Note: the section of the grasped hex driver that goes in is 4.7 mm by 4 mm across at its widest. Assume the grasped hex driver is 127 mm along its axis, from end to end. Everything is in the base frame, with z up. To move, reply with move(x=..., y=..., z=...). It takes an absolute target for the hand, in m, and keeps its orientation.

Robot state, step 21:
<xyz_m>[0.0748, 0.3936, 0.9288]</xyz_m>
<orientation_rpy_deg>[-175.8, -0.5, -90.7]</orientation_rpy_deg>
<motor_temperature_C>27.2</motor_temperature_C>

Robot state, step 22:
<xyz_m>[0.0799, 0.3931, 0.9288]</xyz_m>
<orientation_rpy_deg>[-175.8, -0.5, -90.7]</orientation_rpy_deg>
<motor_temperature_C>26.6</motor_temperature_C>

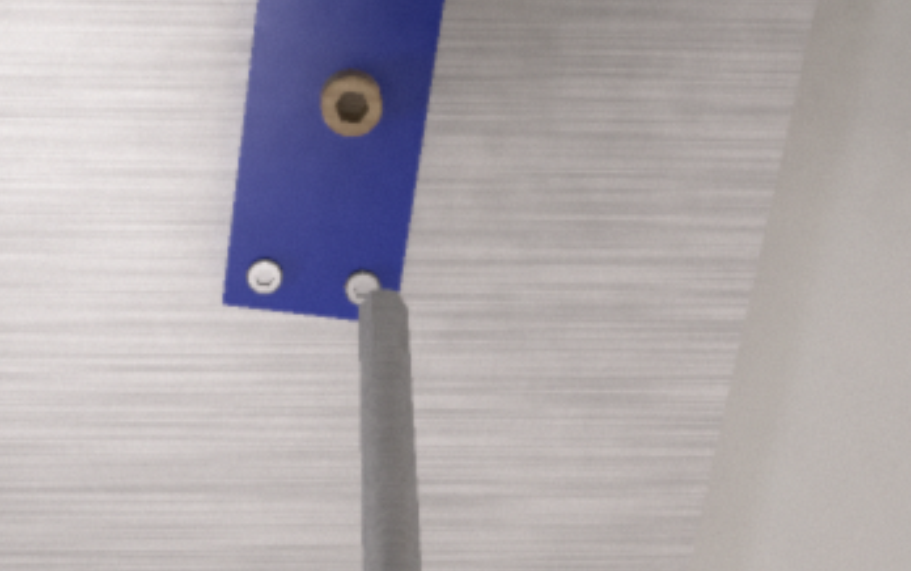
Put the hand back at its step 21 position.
move(x=0.0748, y=0.3936, z=0.9288)
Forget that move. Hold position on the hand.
move(x=0.0799, y=0.3931, z=0.9288)
